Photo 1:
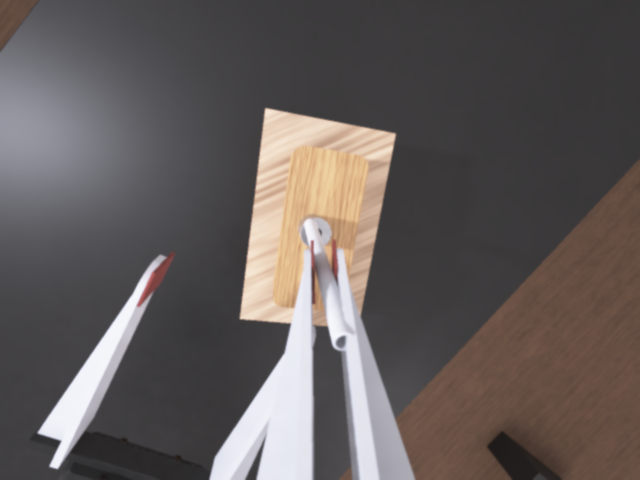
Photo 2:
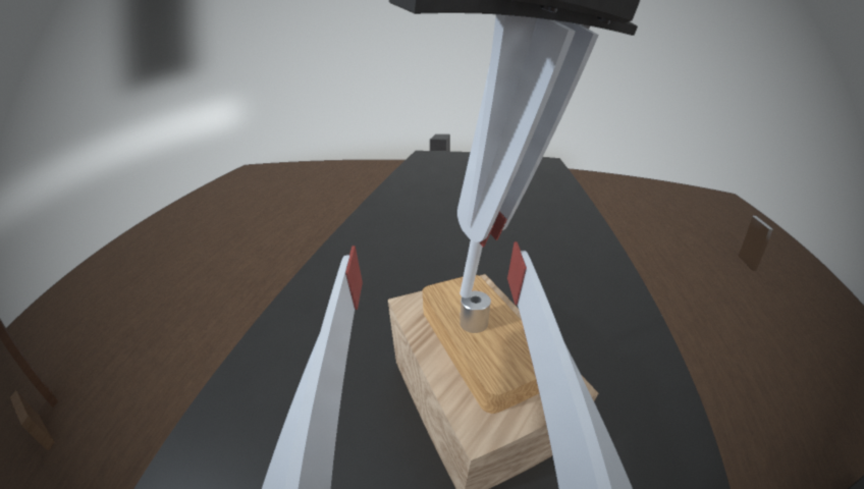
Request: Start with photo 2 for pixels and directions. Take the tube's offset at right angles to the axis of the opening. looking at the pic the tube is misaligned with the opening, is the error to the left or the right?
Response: to the left

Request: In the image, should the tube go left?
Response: No

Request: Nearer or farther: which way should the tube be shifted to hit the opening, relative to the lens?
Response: Nearer

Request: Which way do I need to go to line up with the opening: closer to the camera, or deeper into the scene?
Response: Closer to the camera.

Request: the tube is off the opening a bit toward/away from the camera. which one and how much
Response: away, 2.7 mm

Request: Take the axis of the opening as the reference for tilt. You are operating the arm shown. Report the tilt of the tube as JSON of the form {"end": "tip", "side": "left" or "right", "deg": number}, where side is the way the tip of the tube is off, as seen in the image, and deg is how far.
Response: {"end": "tip", "side": "left", "deg": 7}

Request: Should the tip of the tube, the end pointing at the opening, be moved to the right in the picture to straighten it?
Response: Yes

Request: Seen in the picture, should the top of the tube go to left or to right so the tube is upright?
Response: left

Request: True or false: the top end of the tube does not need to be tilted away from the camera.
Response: False
